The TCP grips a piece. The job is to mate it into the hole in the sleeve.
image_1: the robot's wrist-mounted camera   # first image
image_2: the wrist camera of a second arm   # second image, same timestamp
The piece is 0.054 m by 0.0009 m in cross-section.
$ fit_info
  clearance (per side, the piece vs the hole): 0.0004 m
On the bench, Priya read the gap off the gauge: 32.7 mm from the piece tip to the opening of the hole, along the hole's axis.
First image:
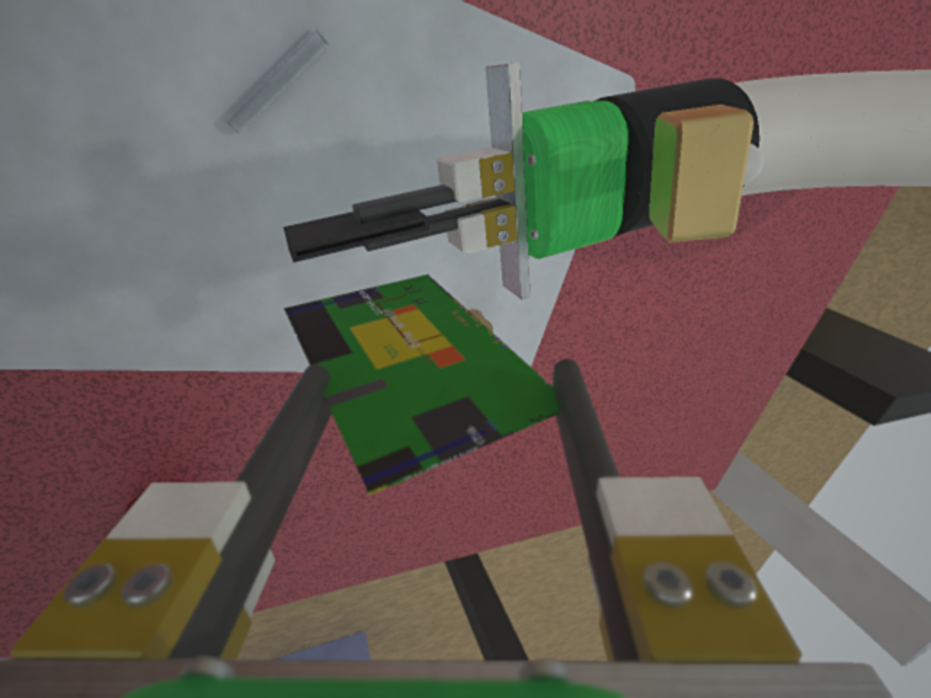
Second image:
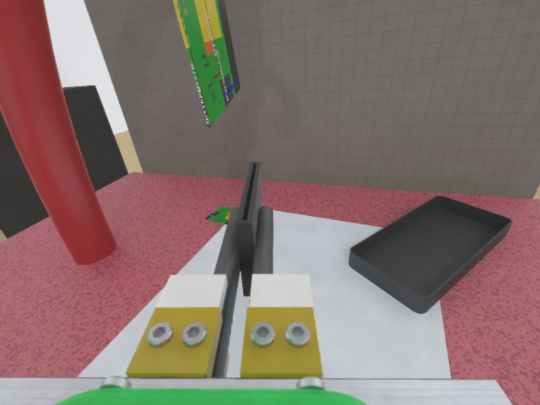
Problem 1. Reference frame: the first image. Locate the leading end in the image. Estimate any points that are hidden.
[360, 290]
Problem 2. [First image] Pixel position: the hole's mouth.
[362, 239]
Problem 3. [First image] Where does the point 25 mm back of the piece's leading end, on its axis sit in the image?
[385, 322]
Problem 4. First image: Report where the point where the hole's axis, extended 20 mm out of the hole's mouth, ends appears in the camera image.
[373, 252]
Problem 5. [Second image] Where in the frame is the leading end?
[227, 104]
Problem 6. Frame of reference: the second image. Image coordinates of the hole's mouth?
[250, 185]
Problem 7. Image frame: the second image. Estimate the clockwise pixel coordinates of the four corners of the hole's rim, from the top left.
[253, 163], [256, 163], [246, 218], [242, 218]
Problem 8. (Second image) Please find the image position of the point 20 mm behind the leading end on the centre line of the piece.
[215, 49]
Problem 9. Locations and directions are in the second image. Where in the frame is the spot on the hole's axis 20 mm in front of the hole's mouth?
[247, 140]
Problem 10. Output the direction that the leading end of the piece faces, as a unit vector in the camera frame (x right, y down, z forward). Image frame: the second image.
[0.13, 0.80, 0.58]
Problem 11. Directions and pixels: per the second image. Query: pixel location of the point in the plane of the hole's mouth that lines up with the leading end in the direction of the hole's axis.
[235, 176]
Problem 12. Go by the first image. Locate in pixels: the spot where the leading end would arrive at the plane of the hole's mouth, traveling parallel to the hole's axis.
[345, 263]
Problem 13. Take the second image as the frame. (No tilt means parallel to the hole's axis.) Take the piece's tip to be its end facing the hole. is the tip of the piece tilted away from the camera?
yes
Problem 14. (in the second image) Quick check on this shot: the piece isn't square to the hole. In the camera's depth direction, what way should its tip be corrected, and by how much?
Toward the camera, 5°
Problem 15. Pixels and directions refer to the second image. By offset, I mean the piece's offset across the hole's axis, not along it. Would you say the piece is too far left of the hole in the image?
Yes
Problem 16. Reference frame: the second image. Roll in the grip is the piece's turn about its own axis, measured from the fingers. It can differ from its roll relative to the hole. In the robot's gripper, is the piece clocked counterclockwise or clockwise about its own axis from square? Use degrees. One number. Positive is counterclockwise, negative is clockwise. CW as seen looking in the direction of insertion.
-3
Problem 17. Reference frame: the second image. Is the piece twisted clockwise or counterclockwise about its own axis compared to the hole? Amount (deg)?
5 deg clockwise
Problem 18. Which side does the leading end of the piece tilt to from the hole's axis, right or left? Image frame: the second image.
right
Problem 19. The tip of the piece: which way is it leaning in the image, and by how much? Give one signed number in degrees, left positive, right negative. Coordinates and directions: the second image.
-7°
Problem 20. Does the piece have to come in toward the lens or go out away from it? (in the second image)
in
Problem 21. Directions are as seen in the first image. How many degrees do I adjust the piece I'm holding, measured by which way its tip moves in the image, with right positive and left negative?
7°
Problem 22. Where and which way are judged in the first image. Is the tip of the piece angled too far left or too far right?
Too far left
